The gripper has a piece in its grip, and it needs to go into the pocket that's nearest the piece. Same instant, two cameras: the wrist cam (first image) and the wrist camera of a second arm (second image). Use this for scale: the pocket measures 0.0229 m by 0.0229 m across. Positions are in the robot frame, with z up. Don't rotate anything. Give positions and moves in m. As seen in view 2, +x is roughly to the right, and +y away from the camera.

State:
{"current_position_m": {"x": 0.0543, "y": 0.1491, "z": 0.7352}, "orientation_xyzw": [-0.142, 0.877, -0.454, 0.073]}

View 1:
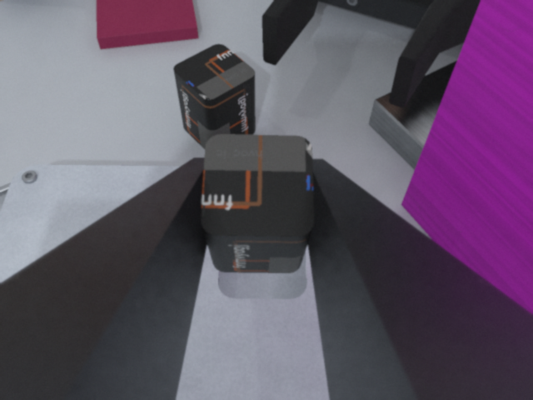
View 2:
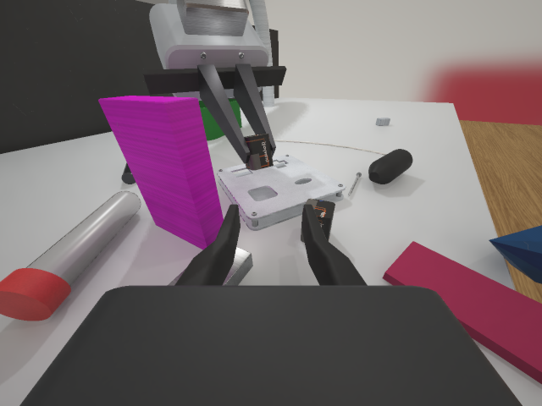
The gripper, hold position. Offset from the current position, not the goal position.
{"x": 0.0000, "y": 0.0000, "z": 0.0000}
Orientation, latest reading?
[-0.142, 0.877, -0.454, 0.073]
